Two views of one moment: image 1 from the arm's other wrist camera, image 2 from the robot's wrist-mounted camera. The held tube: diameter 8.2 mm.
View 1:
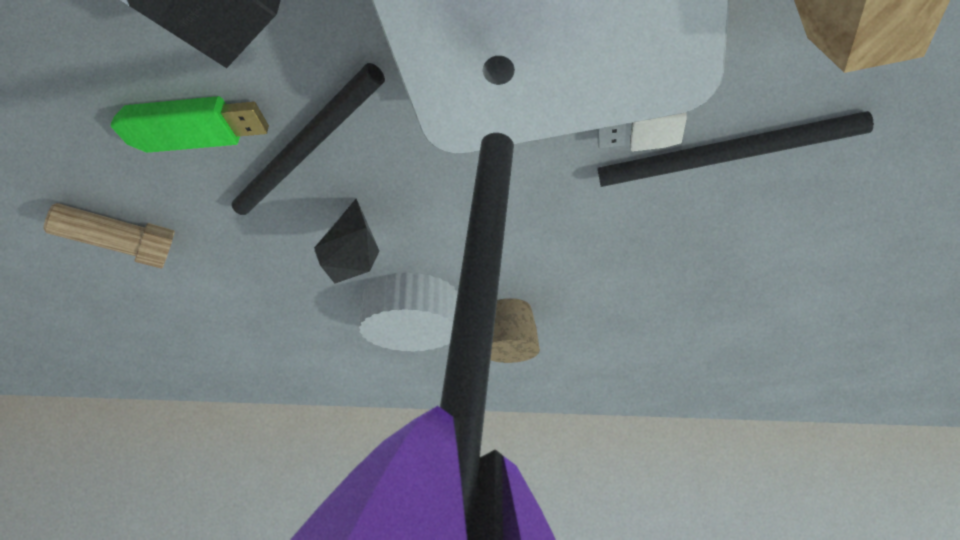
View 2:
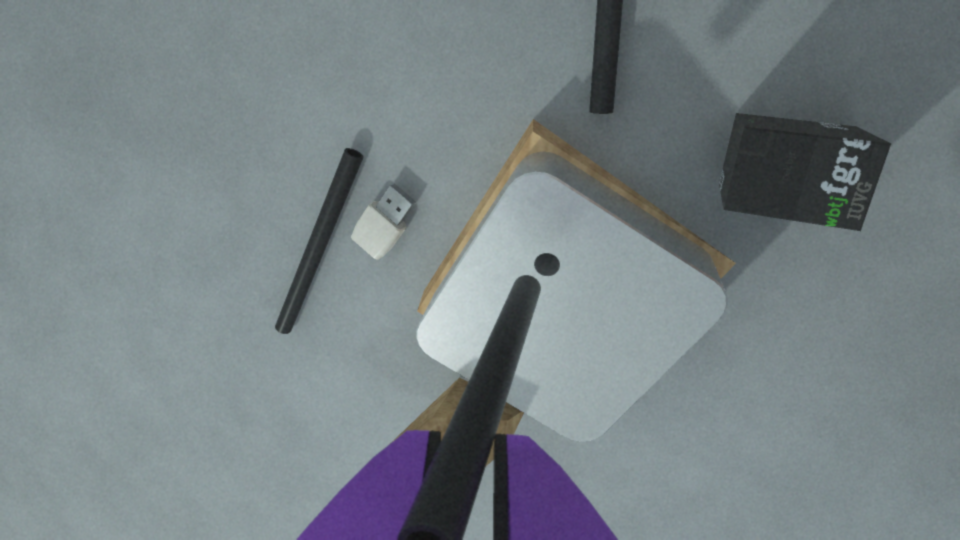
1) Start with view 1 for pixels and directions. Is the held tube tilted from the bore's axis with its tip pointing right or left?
right
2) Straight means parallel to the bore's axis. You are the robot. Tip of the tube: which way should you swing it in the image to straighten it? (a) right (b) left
b
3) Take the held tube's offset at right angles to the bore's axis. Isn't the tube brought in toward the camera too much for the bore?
No
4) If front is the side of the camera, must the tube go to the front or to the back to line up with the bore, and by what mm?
To the front, 5.8 mm.
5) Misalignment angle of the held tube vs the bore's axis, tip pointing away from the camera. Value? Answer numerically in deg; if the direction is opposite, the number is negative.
-6.9
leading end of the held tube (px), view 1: (497, 145)
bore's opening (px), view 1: (498, 70)
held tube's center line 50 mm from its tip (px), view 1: (473, 322)
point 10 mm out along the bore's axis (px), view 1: (498, 90)
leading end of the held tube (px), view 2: (526, 288)
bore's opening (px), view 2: (546, 264)
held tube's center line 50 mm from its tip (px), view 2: (496, 368)
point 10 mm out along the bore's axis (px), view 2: (544, 278)
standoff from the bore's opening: 24.9 mm
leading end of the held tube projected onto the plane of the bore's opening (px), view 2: (535, 252)
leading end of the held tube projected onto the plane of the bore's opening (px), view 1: (498, 89)
